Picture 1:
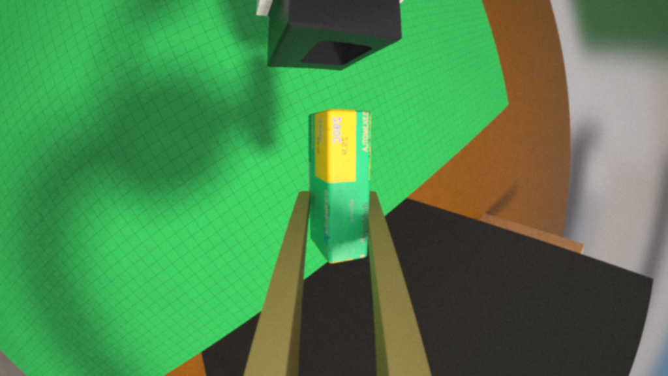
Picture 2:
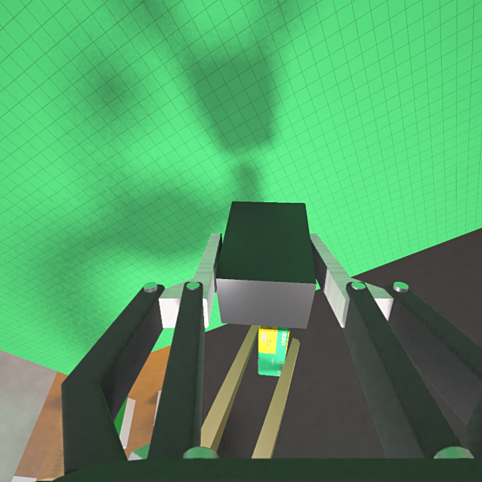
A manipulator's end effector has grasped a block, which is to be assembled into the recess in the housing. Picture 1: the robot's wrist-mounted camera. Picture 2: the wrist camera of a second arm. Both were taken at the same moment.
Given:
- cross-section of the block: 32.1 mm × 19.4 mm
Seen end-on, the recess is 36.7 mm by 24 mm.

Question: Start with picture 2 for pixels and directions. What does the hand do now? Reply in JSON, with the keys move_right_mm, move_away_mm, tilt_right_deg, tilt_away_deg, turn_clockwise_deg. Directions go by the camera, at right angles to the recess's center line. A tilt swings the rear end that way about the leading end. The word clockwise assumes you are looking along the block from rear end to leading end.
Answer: {"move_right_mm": -1.6, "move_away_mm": 0.2, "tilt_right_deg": 0, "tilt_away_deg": 0, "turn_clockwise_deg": 0}
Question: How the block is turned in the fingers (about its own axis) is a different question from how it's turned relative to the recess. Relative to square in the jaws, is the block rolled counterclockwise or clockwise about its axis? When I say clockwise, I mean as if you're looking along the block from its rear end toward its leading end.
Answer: Clockwise
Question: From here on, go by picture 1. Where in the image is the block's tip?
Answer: (336,112)
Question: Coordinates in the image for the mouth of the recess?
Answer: (333,54)
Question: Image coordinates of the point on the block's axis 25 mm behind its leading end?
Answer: (336,166)
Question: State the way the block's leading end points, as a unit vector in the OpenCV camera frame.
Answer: [0.00, -0.98, -0.22]
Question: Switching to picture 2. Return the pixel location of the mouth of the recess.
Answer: (273,282)
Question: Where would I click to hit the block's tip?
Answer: (274,309)
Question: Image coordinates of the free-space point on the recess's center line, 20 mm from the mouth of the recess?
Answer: (272,302)
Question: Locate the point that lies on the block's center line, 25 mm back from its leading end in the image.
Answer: (272,329)
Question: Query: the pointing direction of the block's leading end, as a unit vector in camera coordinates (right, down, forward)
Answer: [-0.03, -0.75, -0.66]
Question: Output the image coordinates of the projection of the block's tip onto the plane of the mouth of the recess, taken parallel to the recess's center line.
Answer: (276,282)
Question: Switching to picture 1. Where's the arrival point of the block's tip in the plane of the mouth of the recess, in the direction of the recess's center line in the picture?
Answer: (336,55)
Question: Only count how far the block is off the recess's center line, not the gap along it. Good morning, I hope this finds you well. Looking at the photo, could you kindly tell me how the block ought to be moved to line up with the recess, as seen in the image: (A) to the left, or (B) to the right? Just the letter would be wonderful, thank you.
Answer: A
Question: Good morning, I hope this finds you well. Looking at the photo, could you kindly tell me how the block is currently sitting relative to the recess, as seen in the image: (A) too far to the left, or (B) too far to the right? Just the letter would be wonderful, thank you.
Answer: B
